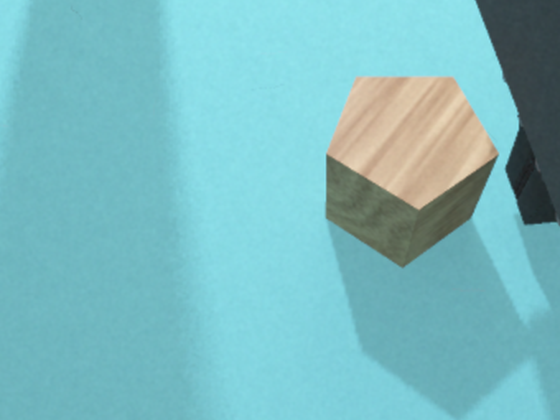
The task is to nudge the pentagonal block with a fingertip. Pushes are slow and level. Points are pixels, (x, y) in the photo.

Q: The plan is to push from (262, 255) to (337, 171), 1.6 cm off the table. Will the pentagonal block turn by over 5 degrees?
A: Yes
